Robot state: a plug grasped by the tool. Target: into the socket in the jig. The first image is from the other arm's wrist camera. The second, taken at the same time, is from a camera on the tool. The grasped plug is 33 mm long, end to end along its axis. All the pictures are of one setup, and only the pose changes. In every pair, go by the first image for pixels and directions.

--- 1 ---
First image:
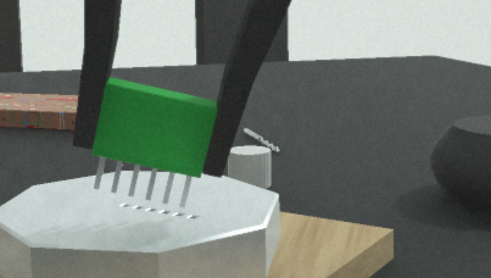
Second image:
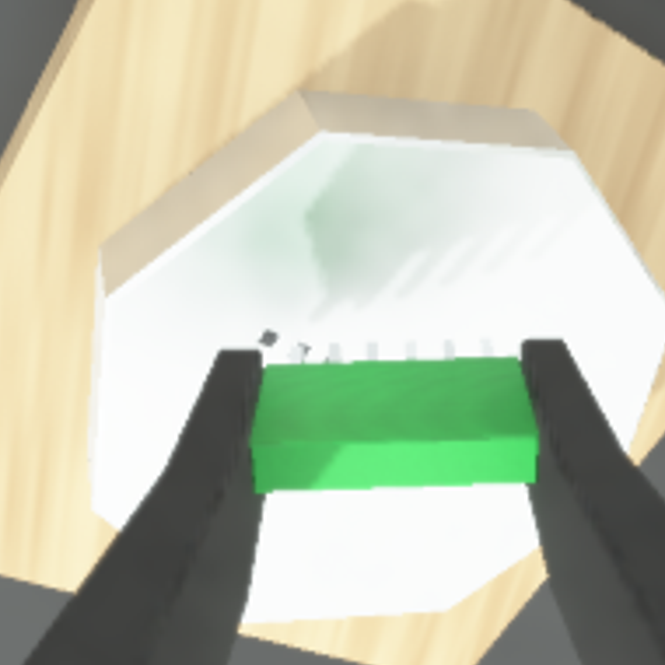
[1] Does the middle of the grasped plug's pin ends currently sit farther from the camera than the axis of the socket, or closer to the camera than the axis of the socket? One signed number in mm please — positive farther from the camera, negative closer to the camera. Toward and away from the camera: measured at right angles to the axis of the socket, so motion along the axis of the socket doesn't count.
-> -7
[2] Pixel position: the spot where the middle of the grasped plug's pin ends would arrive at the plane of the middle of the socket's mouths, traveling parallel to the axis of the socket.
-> (140, 218)
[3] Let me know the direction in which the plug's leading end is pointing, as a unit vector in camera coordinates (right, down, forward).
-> [-0.23, 0.92, 0.32]

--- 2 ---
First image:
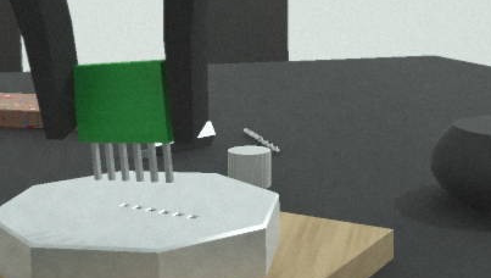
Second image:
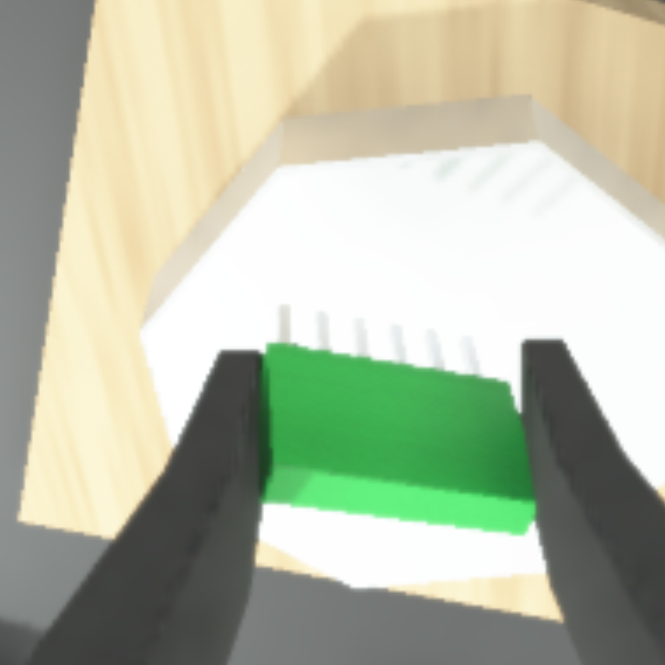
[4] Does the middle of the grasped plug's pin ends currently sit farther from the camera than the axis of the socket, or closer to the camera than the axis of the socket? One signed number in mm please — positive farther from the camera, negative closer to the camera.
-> -17
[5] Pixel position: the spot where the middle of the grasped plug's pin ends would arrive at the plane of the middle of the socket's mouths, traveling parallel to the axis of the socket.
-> (134, 228)
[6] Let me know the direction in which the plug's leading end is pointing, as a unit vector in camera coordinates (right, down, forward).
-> [0.09, 0.99, 0.10]

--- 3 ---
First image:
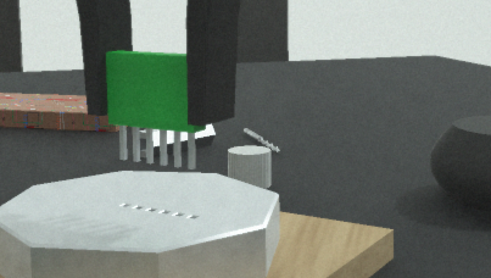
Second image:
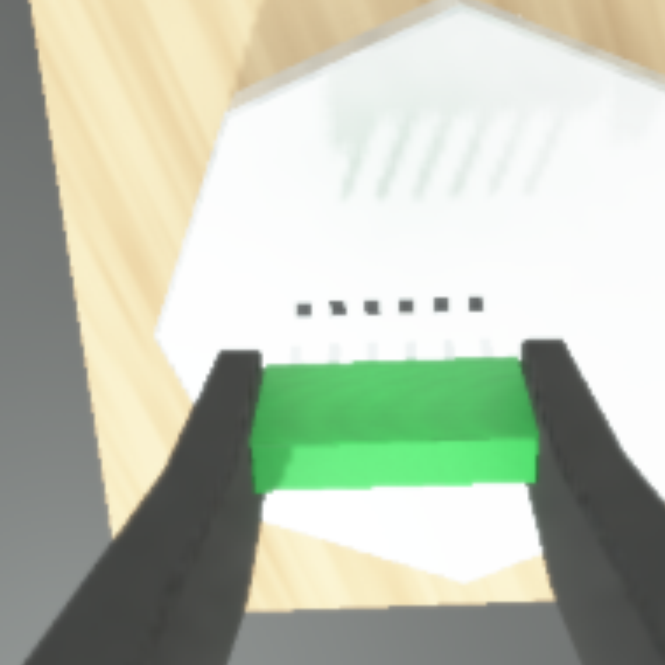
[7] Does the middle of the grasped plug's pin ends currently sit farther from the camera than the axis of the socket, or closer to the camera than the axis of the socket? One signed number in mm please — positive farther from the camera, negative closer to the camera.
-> 0
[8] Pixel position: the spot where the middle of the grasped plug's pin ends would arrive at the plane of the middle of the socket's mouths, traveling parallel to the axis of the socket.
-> (158, 210)
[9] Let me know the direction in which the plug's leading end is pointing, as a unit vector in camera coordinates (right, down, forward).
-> [0.02, 0.99, 0.15]

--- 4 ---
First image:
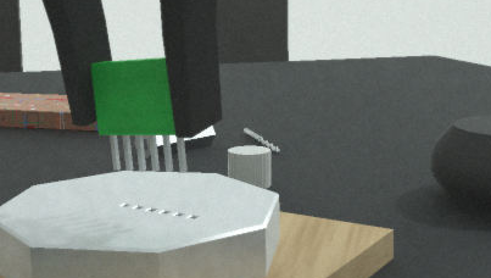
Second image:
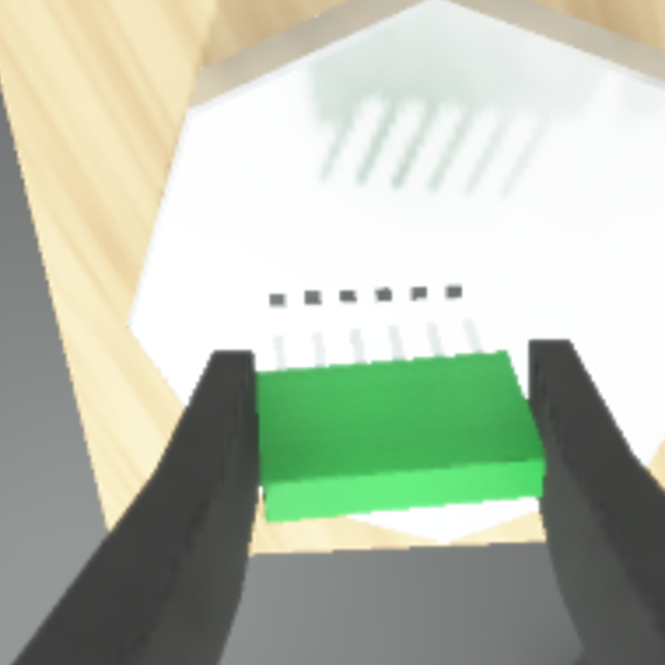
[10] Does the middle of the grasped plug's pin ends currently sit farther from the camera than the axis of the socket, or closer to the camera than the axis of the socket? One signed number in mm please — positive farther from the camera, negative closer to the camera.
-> -1
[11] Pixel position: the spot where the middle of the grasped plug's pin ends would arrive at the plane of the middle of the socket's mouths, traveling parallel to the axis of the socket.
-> (150, 212)
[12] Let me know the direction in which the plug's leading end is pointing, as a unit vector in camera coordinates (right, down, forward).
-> [0.10, 0.99, 0.10]

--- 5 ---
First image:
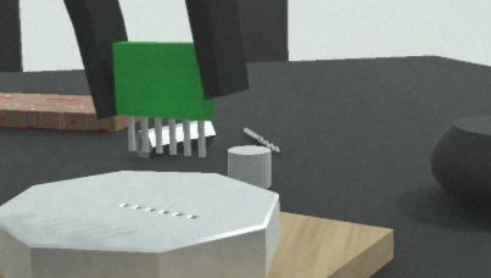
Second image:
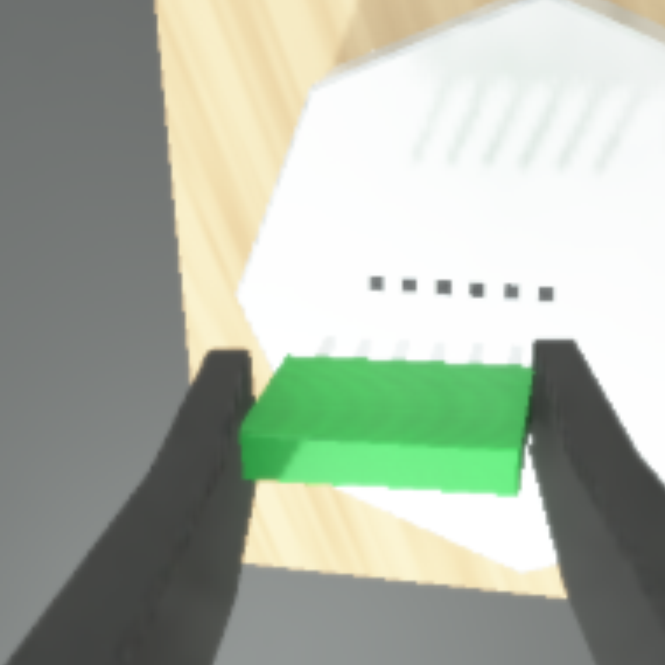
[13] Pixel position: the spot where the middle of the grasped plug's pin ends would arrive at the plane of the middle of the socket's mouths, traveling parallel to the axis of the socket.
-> (167, 210)
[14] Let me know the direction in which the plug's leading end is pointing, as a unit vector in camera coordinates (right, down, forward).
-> [0.03, 0.99, 0.14]
